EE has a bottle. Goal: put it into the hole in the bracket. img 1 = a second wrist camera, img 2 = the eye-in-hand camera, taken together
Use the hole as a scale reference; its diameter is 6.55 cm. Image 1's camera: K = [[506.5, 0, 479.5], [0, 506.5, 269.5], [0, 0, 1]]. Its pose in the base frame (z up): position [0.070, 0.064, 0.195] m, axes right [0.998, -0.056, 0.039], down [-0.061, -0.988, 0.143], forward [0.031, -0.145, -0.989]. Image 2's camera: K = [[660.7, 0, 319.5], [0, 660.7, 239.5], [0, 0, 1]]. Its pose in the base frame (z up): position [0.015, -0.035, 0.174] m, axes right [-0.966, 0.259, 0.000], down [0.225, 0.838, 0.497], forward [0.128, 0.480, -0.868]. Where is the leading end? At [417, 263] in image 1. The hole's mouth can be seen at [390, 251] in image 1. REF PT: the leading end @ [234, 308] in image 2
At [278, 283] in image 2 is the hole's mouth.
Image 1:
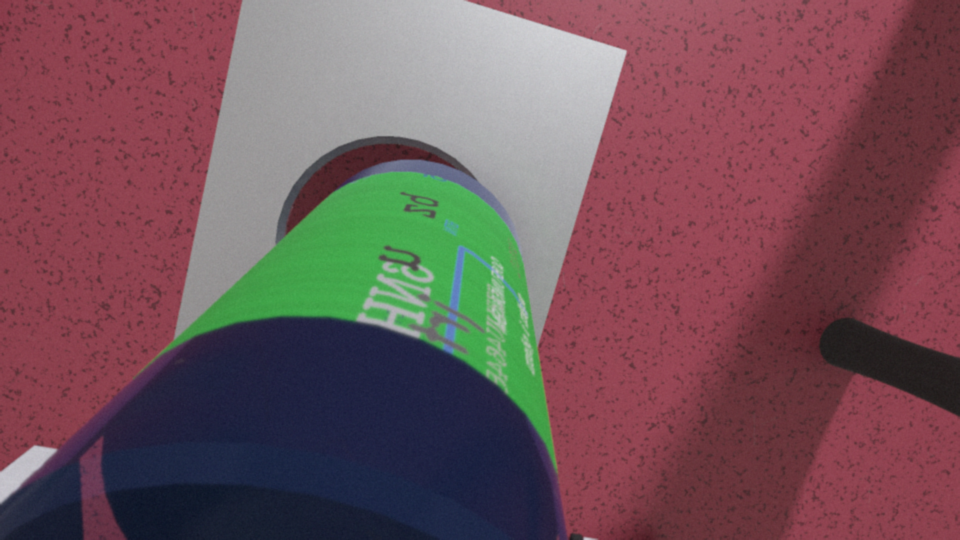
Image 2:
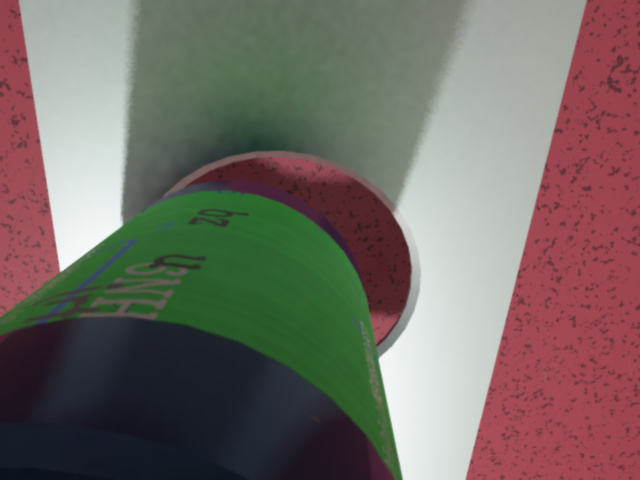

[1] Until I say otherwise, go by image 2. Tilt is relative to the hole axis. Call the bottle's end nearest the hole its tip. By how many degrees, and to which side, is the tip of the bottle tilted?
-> 3° to the right

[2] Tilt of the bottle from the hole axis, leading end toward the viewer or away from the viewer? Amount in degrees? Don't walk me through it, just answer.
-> away, 16°

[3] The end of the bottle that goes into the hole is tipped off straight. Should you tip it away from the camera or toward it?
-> toward
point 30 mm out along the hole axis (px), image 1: [373, 264]
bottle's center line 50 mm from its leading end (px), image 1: [384, 362]
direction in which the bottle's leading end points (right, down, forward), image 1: [0.02, -0.40, 0.91]
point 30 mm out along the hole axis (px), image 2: [270, 364]
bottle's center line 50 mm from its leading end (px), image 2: [193, 417]
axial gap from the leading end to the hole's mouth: 10.8 mm
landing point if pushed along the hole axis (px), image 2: [239, 282]
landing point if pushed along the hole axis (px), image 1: [420, 258]
